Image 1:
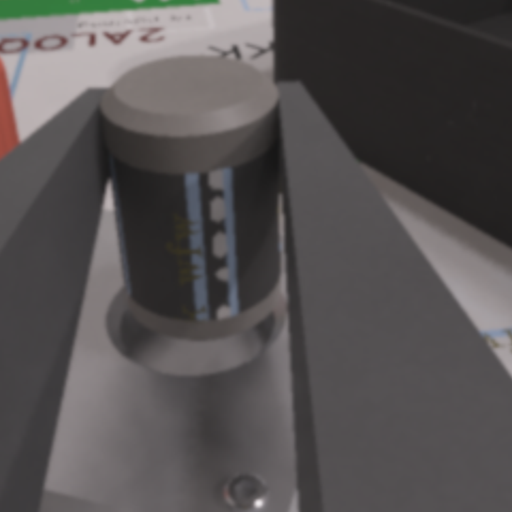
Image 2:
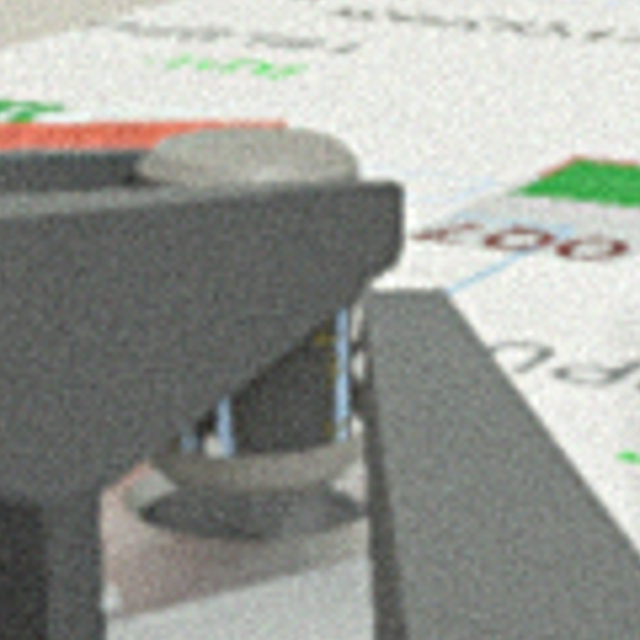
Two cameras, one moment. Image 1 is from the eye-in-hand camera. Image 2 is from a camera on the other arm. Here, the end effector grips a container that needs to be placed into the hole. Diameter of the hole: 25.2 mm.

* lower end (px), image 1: (204, 297)
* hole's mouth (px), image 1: (196, 310)
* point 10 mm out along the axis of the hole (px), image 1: (192, 260)
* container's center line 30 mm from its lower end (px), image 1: (192, 126)
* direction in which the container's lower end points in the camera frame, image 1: [0.03, 0.87, 0.49]
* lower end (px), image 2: (253, 469)
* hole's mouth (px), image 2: (252, 496)
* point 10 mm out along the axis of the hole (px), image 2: (250, 411)
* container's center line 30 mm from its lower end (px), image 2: (249, 205)
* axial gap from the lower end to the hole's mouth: 4.0 mm
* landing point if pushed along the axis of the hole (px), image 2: (254, 503)
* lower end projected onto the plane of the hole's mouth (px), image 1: (206, 317)

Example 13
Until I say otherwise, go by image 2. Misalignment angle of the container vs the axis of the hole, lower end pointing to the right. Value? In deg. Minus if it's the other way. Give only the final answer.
0

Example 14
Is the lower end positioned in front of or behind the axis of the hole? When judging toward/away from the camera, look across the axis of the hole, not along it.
in front

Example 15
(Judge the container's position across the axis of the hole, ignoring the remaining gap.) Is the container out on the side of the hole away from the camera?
No
